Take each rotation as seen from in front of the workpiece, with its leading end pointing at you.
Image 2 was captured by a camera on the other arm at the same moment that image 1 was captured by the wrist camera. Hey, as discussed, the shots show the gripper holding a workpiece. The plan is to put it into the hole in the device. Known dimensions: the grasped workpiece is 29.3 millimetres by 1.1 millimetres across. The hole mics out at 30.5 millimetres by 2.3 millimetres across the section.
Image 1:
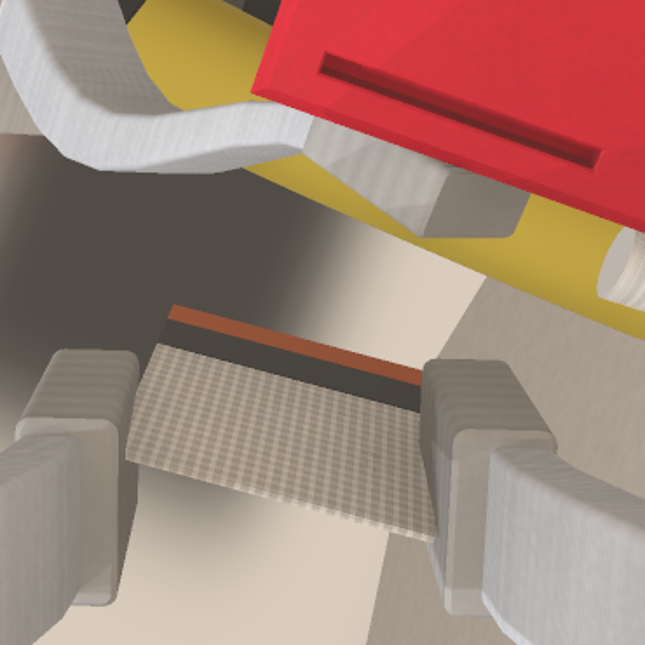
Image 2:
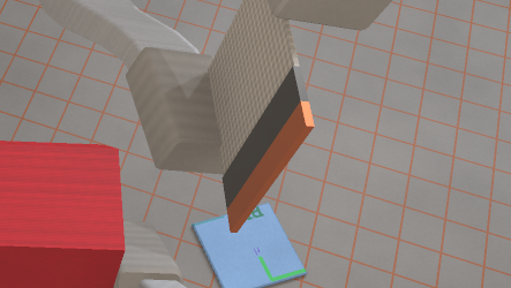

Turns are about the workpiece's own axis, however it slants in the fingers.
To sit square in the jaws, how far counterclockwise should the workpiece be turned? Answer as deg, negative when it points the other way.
-12.1

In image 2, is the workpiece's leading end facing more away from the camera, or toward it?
Toward

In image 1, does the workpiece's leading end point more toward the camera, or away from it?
Away

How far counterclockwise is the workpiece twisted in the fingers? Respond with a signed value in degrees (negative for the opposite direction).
+12.1
